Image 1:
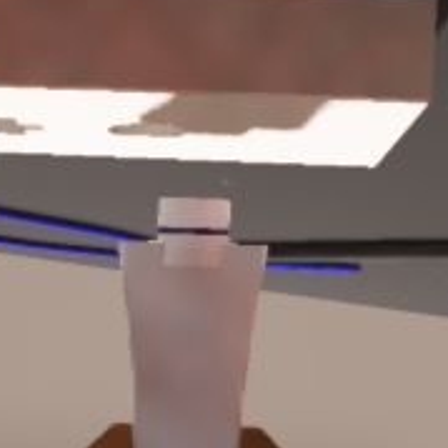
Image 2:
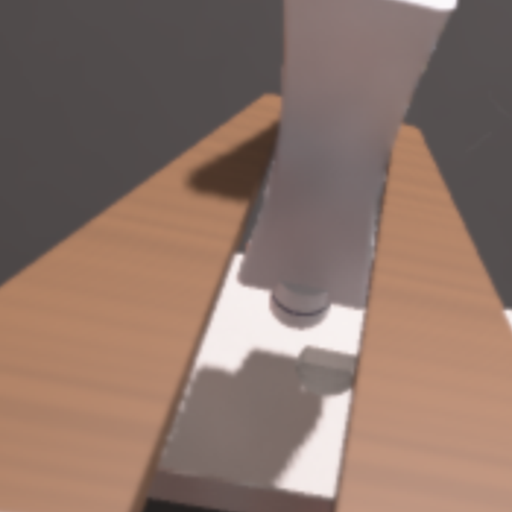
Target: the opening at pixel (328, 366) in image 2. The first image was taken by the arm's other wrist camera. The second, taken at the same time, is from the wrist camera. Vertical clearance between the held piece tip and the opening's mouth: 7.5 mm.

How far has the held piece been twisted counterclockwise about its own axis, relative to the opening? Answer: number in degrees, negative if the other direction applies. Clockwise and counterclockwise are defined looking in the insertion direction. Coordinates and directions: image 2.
-1

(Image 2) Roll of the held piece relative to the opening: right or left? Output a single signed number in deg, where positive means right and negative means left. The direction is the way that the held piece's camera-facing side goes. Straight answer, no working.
-1

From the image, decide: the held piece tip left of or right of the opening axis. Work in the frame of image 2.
Left

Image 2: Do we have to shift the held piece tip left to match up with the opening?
No

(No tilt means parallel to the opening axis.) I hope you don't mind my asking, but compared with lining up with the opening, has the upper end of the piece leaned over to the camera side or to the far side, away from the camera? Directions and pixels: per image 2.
Far side

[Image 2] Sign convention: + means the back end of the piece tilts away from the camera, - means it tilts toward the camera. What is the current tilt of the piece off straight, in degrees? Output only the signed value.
+7

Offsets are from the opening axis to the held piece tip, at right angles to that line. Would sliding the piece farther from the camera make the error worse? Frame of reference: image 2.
Yes

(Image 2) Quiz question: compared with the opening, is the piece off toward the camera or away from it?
Away from it
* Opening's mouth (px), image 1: (146, 131)
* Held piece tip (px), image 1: (194, 199)
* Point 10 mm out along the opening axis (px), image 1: (142, 210)
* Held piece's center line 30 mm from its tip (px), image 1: (187, 420)
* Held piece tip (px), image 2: (299, 305)
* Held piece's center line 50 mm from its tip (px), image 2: (353, 57)
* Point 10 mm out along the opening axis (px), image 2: (337, 336)
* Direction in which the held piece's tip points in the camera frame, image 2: [-0.25, 0.72, 0.64]
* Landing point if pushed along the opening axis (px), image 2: (293, 329)
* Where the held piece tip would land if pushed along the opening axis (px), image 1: (197, 142)

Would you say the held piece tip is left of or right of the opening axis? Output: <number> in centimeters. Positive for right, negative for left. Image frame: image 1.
0.7

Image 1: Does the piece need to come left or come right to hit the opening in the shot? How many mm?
Left, 7 mm

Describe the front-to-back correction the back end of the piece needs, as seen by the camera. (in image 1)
Leaning toward the camera

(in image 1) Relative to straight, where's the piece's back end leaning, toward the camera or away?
It's leaning away from the camera.
